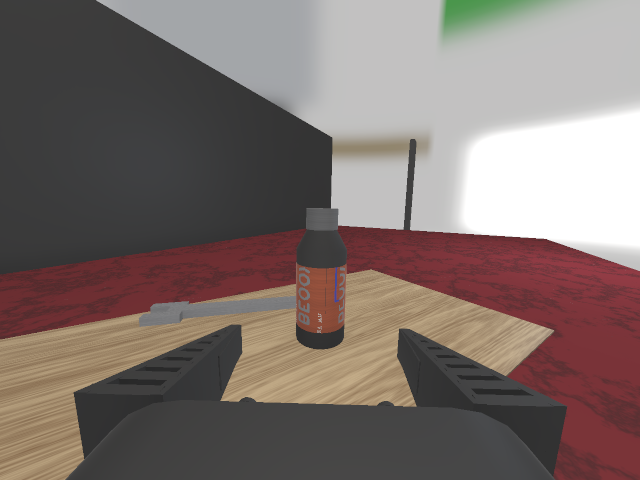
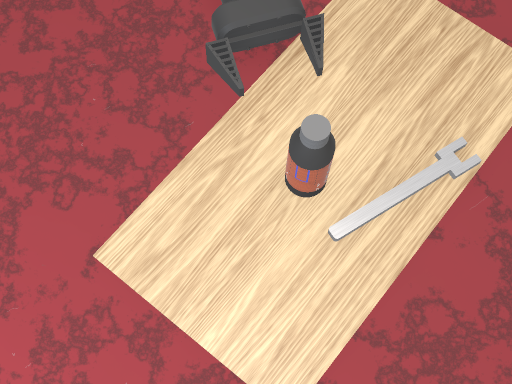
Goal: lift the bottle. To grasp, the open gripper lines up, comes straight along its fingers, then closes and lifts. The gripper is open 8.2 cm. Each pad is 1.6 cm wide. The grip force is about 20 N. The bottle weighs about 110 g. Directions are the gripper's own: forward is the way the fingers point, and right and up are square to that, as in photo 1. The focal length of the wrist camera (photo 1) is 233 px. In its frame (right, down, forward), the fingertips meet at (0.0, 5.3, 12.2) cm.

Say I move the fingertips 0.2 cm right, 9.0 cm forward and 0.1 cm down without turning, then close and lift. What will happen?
It's held firmly, and lifts cleanly.

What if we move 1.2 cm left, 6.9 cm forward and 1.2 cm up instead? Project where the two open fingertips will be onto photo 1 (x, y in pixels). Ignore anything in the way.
(256, 275) and (357, 278)

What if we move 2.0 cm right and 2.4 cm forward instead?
(286, 317) and (417, 320)

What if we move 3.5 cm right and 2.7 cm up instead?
(308, 291) and (470, 295)

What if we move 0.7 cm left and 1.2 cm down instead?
(229, 359) and (383, 363)

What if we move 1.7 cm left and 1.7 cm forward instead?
(224, 321) and (360, 325)

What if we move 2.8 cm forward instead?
(256, 314) and (384, 317)

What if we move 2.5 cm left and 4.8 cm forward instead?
(231, 300) and (343, 302)
